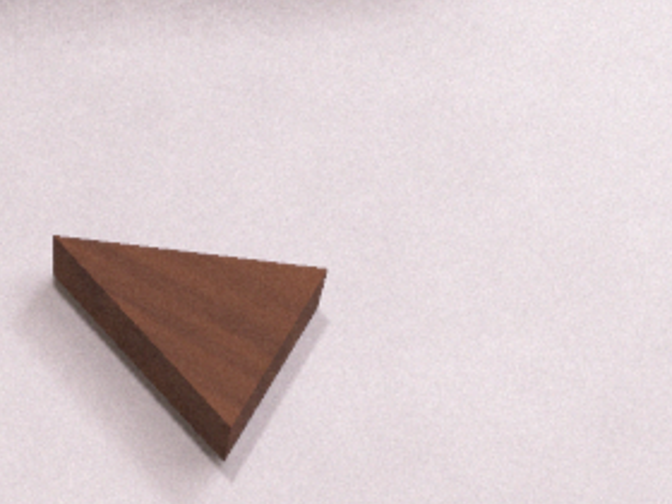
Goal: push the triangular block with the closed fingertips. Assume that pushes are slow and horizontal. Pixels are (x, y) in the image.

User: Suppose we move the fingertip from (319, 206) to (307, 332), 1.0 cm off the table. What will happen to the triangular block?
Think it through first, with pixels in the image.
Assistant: In the image, it goes mostly down.
The center of mass is at (200, 327). Projected to the push's height, it's at (199, 332).
The push's line passes right of the center of mass.
Pushing down, right of the center of mass, turns it clockwise.
Answer: It slides, and turns clockwise by about 25° (seen from above).
